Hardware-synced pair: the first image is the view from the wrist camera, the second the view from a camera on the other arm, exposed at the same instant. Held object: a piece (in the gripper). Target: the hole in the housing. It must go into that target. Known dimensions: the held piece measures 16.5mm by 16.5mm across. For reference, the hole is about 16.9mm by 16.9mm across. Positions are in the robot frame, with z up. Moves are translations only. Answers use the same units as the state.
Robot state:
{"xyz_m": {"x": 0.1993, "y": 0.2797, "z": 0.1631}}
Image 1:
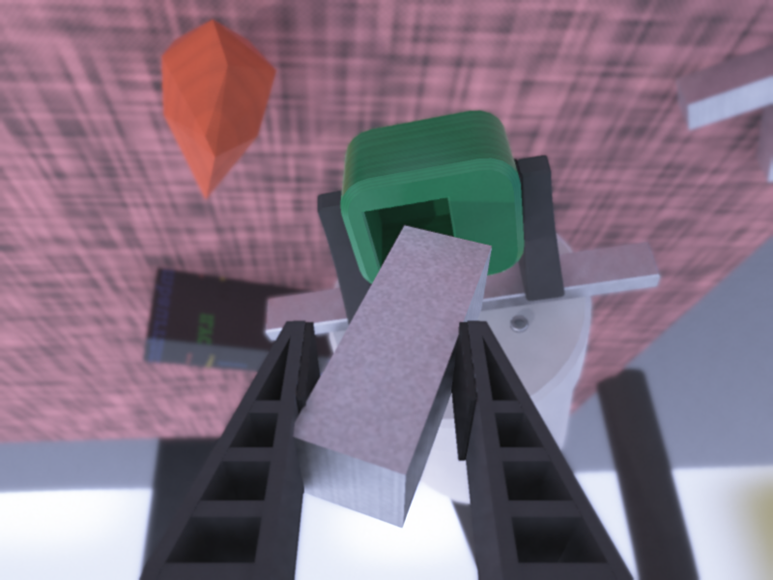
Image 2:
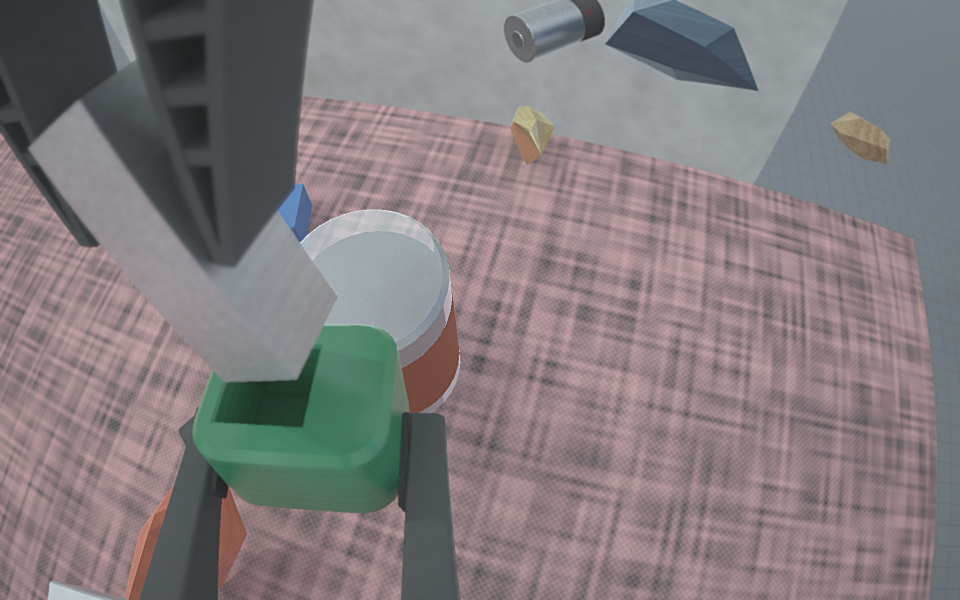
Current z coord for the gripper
0.1631 m
